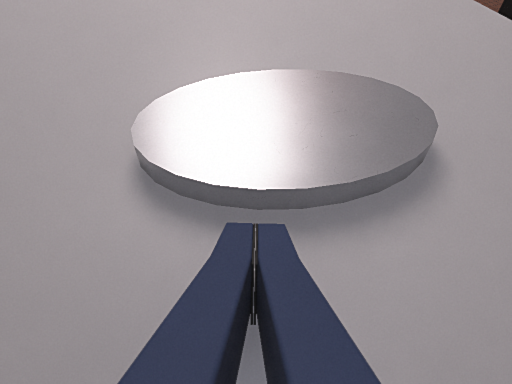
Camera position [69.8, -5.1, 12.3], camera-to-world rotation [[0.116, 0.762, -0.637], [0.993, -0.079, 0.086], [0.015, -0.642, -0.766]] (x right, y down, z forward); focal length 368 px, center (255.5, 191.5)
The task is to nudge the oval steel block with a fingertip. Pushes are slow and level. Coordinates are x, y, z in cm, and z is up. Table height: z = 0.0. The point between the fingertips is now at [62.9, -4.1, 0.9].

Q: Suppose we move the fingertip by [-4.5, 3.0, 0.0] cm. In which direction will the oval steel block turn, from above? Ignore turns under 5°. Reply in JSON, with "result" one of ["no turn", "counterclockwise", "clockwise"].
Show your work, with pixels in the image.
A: The push goes from [255, 247] to [310, 153].
In the image, it goes mostly up.
The center of mass is at [286, 130].
The push's line passes right of the center of mass.
Pushing up, right of the center of mass, turns it counterclockwise.
Answer: {"result": "counterclockwise"}

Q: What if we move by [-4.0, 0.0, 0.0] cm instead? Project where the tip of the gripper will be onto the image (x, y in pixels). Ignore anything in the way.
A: [244, 167]

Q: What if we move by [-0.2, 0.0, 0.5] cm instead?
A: [254, 234]

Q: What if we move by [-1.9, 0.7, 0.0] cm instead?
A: [267, 204]

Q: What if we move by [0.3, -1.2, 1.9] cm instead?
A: [217, 227]
